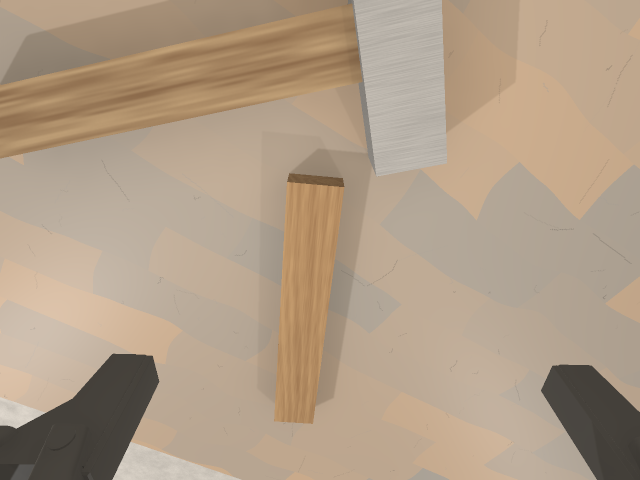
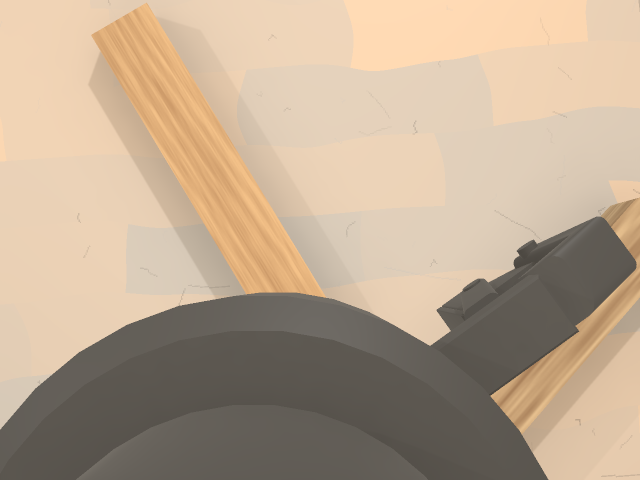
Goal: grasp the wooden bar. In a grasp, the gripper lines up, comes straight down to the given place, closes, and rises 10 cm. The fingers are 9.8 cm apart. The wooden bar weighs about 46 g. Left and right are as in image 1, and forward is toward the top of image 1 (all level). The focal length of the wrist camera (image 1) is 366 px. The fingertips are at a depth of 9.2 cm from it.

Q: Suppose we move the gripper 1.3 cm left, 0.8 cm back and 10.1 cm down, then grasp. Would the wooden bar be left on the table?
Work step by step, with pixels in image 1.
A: Open fingertips: (213, 222) and (406, 227)
Their height above the table: 2.4 cm
Way in: clear.
Between the pads: nothing. They close 0.9 cm short of it.
Answer: Yes
